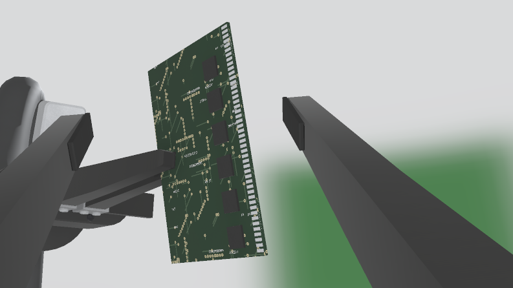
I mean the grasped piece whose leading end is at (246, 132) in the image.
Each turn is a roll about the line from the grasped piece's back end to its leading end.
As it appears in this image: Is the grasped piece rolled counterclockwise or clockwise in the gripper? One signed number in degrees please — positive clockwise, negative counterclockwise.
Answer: -11.9
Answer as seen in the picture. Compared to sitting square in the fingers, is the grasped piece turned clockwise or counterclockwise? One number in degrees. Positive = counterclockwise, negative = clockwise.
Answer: 11.9
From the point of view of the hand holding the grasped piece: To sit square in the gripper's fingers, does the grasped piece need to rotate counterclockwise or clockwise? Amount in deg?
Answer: counterclockwise, 11.9°
